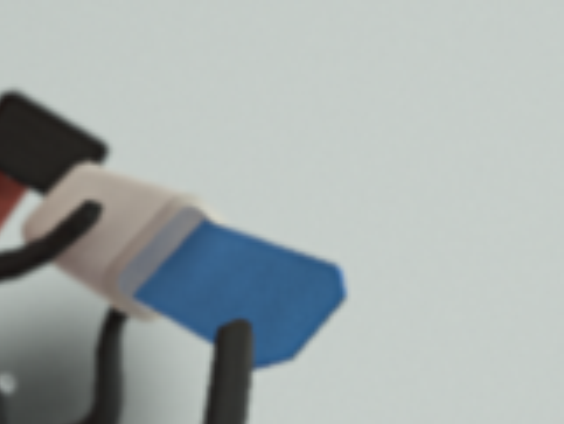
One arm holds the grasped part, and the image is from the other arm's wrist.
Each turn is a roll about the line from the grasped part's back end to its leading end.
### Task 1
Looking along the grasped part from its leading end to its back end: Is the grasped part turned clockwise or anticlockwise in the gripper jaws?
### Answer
clockwise
